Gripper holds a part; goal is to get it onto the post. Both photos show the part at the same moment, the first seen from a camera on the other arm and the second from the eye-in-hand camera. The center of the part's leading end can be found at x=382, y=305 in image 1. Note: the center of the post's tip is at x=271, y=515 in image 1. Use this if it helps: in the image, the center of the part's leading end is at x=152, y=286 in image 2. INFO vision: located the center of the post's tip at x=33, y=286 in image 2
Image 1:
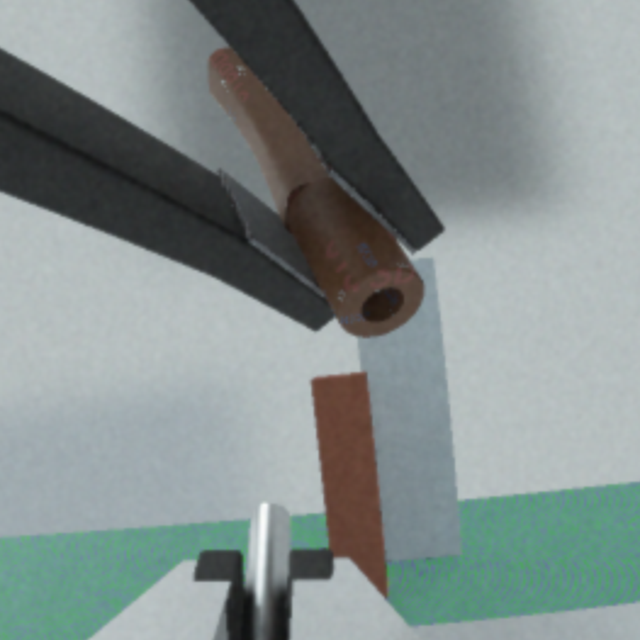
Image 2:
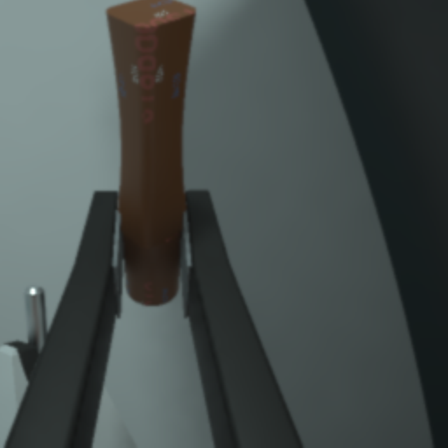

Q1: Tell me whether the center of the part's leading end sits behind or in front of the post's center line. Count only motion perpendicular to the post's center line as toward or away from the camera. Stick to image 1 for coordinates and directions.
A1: in front
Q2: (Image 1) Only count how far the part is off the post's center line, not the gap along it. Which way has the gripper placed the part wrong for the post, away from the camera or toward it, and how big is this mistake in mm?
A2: Toward the camera, 30 mm.
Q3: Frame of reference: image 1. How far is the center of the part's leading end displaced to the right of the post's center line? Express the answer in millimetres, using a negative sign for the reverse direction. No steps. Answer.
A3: 18
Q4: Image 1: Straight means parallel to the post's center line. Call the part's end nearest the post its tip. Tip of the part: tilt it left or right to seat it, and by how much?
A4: Left by 17°
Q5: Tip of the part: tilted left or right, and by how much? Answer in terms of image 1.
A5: Right by 17°
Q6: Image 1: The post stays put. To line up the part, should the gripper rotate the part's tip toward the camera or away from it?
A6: Rotate the tip 25° toward the camera.
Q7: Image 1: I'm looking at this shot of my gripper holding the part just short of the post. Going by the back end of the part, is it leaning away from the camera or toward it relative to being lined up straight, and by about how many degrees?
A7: Toward the camera, 25°
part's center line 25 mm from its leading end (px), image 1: x=320, y=199
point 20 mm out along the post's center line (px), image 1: x=274, y=446
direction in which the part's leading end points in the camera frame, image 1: [0.30, 0.77, -0.56]
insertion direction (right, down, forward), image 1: [-0.02, 0.51, -0.86]
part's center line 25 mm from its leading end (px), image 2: x=152, y=212
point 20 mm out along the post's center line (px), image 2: x=28, y=216
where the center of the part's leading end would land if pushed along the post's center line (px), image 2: x=153, y=305
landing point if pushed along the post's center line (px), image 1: x=386, y=319
